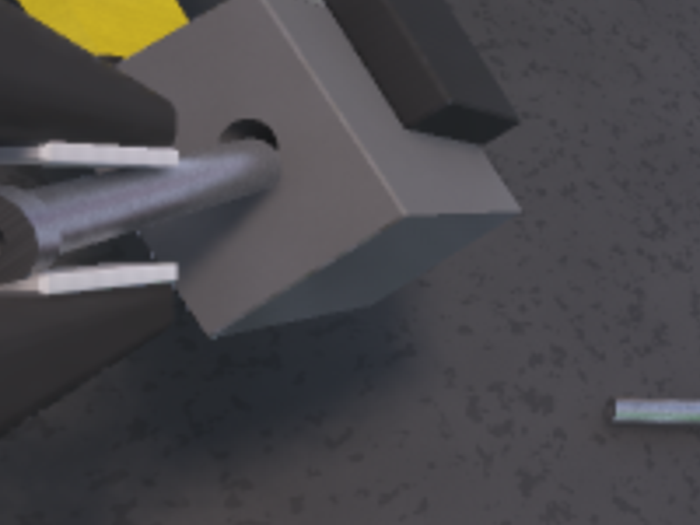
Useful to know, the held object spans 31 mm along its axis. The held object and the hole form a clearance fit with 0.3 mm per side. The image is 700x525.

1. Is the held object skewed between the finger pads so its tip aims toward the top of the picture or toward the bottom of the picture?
up

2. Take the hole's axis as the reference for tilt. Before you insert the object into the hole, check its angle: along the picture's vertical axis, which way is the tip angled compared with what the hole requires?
Up

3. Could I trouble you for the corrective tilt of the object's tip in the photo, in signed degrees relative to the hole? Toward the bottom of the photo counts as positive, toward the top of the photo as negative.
+14.6°

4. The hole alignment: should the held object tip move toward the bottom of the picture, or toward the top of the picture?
up

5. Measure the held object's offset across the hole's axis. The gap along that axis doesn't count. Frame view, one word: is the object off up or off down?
down

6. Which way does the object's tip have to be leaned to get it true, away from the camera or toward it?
Away

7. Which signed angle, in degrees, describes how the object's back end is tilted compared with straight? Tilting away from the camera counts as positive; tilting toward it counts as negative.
+2.7°

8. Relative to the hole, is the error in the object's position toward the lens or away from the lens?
Toward the lens

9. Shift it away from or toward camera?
Away
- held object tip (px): x=255, y=164
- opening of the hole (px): x=247, y=146
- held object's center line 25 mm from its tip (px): x=55, y=219
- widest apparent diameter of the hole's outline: 60 px
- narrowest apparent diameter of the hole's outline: 56 px
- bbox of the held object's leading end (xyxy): [228, 138, 282, 190]
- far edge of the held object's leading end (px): x=228, y=162
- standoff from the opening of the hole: 1.9 mm
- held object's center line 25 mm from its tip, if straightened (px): x=67, y=154
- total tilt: 14.8 deg
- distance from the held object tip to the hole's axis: 3.2 mm
